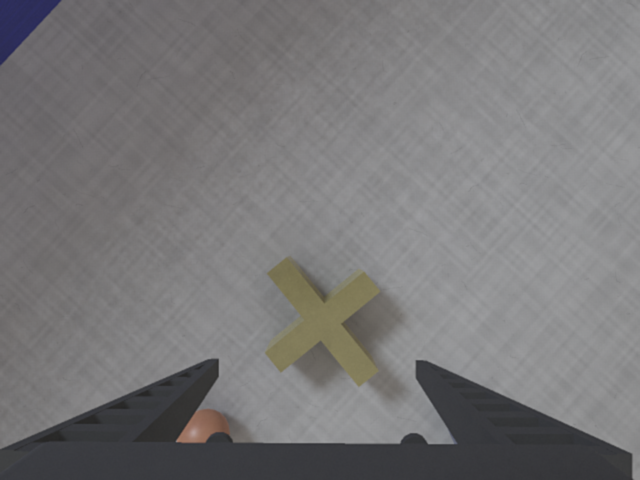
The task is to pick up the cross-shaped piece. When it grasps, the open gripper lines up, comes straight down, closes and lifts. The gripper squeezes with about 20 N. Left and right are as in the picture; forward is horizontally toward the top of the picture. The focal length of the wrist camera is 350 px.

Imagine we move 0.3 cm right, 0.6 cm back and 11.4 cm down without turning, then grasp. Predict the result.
It's held firmly, and lifts cleanly.

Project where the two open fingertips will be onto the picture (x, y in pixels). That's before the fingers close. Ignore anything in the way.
(270, 319) and (374, 320)

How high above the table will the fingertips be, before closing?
2.2 cm

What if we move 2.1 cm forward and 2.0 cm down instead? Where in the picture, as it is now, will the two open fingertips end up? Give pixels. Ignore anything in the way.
(232, 302) and (402, 303)

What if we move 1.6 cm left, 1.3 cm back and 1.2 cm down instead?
(187, 389) and (367, 391)
